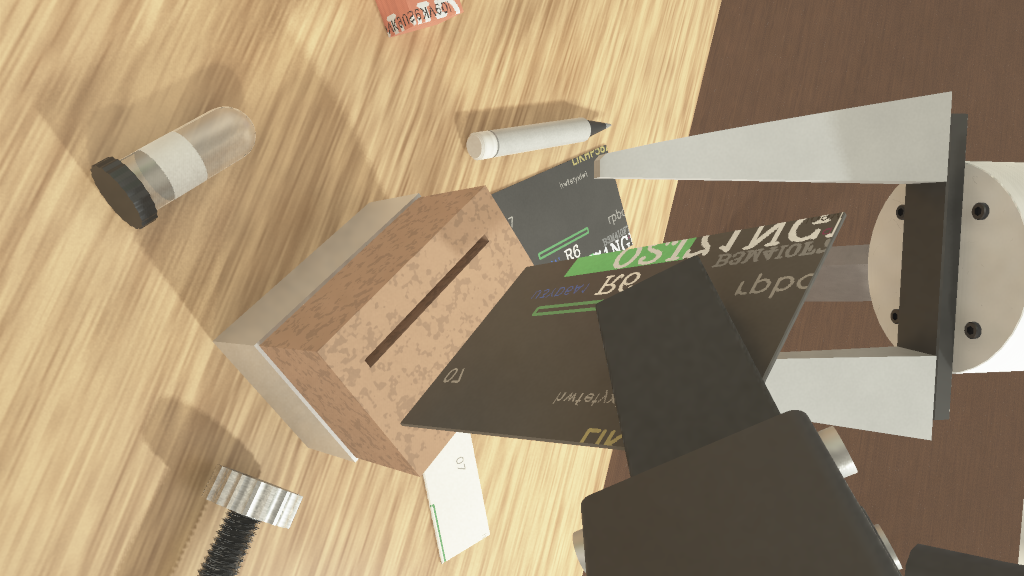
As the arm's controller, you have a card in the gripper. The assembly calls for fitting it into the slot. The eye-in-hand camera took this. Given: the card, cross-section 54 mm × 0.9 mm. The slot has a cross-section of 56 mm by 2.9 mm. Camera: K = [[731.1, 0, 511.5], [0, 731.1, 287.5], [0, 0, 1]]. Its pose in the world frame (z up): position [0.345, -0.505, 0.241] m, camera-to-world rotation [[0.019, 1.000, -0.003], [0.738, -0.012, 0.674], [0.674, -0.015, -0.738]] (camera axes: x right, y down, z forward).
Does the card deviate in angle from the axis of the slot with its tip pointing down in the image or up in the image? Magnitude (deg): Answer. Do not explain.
4° down
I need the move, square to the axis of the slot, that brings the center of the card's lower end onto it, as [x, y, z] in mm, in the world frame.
[-10.7, 12.9, 0.0]
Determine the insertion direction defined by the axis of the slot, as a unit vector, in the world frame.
[0.00, 0.00, -1.00]
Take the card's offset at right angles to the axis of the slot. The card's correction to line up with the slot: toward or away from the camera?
Away
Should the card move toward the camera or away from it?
away
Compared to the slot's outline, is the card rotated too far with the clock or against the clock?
against
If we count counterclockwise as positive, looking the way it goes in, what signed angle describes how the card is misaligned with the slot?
2°
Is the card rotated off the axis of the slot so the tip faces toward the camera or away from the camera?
Away
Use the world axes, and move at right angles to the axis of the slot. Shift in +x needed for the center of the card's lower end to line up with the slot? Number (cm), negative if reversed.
-1.07
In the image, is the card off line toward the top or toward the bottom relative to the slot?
Toward the bottom
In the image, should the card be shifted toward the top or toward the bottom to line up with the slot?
Toward the top
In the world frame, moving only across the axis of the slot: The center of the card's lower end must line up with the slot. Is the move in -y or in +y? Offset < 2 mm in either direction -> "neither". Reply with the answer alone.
+y
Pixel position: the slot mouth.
[431, 296]
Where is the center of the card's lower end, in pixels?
[468, 340]
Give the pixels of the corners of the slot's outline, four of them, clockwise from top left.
[484, 233], [489, 241], [370, 368], [364, 360]
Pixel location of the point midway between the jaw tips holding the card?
[668, 322]
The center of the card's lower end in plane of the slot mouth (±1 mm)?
No
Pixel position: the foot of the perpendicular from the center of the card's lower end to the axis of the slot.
[506, 295]
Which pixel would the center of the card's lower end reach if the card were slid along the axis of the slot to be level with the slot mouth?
[394, 335]
